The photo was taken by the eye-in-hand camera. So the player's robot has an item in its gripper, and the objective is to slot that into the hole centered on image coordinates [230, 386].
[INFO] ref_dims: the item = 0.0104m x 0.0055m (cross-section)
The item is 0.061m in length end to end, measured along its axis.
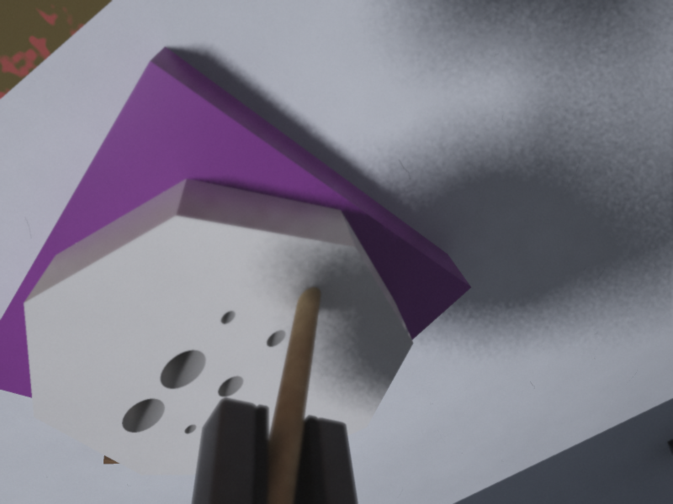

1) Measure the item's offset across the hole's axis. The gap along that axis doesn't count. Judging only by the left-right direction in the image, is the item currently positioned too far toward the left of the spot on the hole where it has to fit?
No
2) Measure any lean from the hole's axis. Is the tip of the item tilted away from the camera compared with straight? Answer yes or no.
yes
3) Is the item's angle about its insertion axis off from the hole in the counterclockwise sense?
Yes.
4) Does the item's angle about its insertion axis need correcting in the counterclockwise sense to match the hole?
No.
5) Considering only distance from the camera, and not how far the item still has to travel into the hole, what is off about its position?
It is too close to the camera
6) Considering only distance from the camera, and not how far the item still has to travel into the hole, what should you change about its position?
Move it farther from the camera
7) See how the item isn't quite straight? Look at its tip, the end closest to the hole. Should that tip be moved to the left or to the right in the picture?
Left
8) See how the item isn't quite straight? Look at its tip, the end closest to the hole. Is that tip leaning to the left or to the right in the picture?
Right
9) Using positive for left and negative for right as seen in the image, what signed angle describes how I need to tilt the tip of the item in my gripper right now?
13°
